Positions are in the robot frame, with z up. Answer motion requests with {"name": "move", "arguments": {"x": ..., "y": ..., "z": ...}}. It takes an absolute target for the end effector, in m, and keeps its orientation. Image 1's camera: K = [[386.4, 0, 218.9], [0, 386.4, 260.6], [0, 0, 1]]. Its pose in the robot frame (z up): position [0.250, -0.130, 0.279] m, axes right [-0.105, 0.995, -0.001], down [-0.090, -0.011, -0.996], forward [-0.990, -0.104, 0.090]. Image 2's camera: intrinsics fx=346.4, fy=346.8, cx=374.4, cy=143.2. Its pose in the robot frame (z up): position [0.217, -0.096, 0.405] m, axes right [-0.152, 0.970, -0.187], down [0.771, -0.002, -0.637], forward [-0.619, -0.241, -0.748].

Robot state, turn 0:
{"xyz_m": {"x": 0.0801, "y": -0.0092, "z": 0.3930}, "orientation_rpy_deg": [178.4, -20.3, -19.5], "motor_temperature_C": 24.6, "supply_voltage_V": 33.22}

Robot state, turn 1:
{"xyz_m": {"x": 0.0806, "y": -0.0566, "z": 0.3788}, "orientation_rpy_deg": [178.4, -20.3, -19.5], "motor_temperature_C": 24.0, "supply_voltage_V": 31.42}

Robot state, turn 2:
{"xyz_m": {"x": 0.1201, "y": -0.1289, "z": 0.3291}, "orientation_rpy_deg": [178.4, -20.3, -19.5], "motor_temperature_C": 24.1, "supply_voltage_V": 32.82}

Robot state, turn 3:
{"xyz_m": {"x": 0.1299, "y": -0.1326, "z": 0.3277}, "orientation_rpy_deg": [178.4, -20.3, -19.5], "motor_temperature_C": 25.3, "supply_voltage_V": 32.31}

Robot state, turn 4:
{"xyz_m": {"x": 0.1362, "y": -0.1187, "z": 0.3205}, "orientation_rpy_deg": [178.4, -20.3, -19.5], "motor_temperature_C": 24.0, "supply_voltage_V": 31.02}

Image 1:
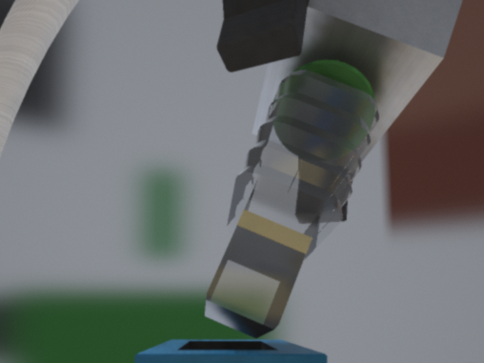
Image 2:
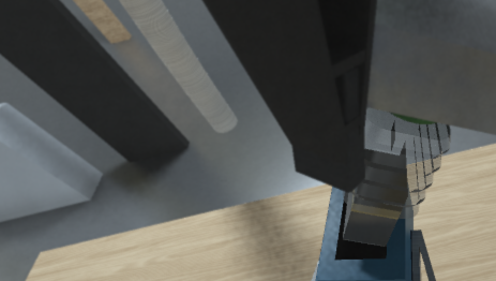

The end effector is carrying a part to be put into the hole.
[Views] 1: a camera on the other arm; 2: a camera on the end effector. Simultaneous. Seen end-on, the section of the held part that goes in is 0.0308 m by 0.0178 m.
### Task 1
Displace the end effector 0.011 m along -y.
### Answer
{"name": "move", "arguments": {"x": 0.1362, "y": -0.1297, "z": 0.3205}}
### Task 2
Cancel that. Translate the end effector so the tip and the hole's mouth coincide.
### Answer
{"name": "move", "arguments": {"x": 0.1370, "y": -0.1208, "z": 0.3145}}
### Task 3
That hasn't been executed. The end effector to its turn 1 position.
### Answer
{"name": "move", "arguments": {"x": 0.0806, "y": -0.0566, "z": 0.3788}}
